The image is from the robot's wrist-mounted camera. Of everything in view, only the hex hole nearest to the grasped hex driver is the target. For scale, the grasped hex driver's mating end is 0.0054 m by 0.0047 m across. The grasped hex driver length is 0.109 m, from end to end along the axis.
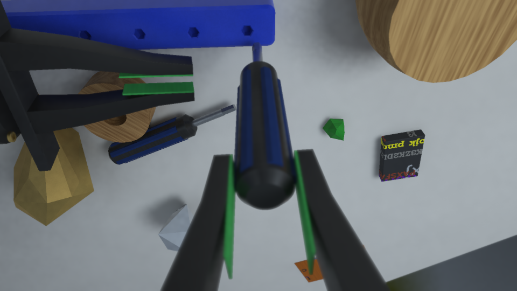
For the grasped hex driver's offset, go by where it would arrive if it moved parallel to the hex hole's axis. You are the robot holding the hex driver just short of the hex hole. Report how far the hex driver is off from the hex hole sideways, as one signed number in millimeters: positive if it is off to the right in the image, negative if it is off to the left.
+5 mm

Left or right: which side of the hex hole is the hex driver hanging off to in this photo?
right

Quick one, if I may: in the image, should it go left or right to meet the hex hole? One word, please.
left

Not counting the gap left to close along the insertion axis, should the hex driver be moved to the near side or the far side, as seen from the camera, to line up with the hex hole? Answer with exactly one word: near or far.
near

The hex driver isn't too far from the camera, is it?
Yes, it is.

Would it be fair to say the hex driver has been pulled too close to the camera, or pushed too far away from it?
pushed
